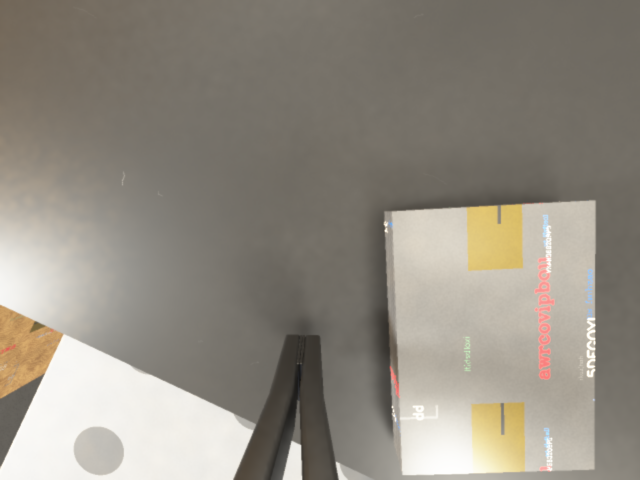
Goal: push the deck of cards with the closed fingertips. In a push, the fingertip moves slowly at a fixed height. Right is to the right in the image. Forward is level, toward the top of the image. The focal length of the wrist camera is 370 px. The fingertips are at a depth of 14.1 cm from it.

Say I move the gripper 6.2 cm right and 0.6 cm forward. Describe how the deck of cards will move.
It slides along with almost no turn.

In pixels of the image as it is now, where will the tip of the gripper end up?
[468, 340]

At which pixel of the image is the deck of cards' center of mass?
[483, 333]
